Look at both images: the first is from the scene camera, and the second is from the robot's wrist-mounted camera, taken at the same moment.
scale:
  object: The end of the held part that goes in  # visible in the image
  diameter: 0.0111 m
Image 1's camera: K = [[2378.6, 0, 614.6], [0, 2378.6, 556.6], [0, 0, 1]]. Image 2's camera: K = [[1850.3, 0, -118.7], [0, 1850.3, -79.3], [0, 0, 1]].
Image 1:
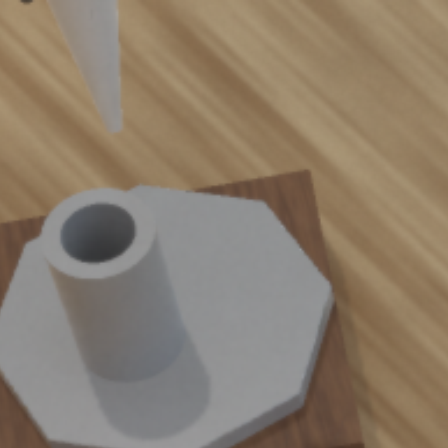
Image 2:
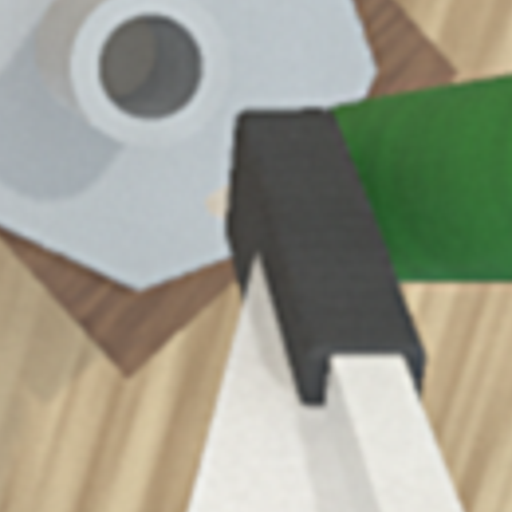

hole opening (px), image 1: [98, 233]
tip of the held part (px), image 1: [114, 128]
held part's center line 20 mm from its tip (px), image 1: [85, 6]
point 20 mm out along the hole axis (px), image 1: [71, 150]
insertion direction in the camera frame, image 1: [0.01, 0.51, 0.86]
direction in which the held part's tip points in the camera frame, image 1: [0.06, 0.73, 0.68]
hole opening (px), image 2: [150, 67]
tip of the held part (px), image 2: [216, 203]
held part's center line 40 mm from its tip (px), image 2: [455, 183]
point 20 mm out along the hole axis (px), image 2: [191, 82]
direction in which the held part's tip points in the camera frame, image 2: [-0.28, 0.18, 0.94]
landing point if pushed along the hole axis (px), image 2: [149, 161]
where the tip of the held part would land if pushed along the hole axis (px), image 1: [152, 259]
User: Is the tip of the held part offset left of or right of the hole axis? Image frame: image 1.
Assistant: right
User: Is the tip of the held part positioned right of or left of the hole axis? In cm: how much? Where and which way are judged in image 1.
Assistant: right, 0.69 cm
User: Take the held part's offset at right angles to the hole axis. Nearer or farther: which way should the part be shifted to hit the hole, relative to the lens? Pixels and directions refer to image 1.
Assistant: Farther
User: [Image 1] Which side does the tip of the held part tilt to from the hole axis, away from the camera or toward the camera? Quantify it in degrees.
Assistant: toward, 16.6 deg
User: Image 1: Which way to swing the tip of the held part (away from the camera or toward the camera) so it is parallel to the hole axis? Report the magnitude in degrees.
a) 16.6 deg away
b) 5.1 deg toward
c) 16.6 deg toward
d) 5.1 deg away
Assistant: a
